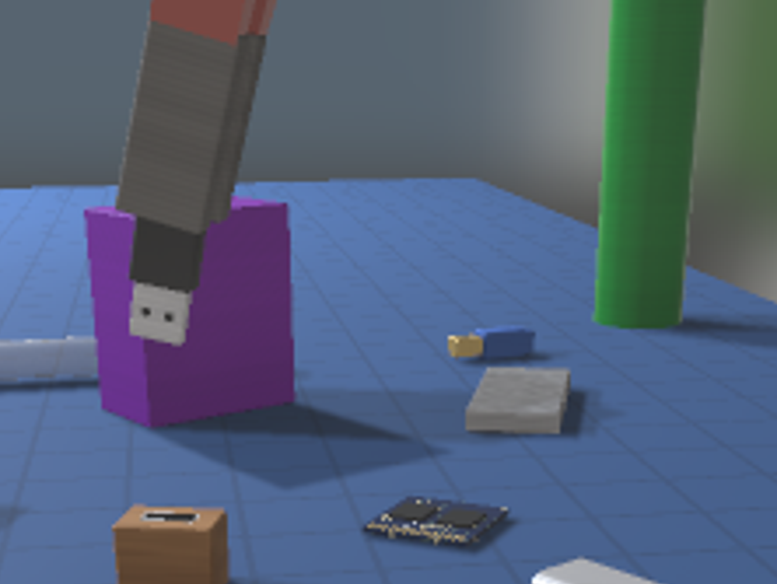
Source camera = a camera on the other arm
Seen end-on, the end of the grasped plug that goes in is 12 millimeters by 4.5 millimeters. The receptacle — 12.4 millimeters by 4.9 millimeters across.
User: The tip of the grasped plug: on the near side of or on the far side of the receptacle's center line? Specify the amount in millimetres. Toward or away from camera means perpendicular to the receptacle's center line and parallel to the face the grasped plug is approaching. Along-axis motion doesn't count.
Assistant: Unclear from this view: somewhere between 4 mm to the near side and 8 mm to the far side. I'd look again from closer, or from another side.

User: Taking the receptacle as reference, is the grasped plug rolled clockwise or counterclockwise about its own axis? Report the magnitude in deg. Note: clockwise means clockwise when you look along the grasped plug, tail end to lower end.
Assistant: Can't tell exactly from this view: probably between 25° clockwise and 6° counterclockwise. A closer look or another angle would help.

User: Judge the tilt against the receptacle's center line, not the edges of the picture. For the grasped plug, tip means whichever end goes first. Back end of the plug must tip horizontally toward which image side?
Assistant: Left

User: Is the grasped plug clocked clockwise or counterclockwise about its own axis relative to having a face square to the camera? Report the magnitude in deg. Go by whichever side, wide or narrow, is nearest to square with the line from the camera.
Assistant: Unclear from this view: probably between 34° clockwise and 3° clockwise. I'd look again from closer, or from another side.
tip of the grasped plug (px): [156, 337]
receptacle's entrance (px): [170, 517]
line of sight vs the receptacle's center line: 72°
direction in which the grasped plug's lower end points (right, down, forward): [-0.19, 0.89, 0.41]
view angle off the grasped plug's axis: 77°
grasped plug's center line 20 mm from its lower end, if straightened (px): [150, 246]
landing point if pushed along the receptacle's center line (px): [169, 516]
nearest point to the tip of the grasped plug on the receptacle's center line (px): [157, 338]
